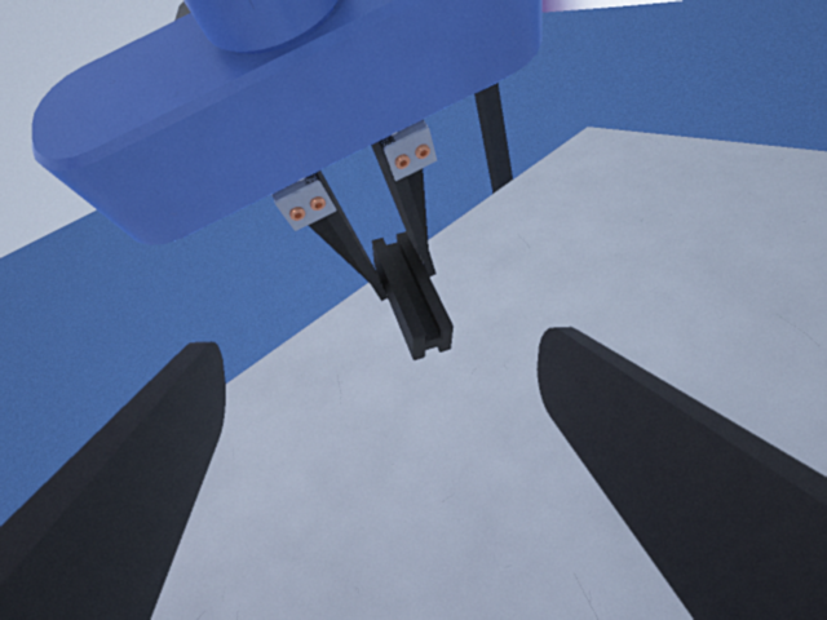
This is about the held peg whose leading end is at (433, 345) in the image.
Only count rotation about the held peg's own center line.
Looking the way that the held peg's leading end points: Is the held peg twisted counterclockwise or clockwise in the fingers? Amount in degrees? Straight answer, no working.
Counterclockwise, 15°

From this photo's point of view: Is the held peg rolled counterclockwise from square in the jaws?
No

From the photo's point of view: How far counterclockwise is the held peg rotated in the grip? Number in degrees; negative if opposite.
-15

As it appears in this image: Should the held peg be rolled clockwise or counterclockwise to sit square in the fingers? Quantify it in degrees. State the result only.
Counterclockwise, 15°
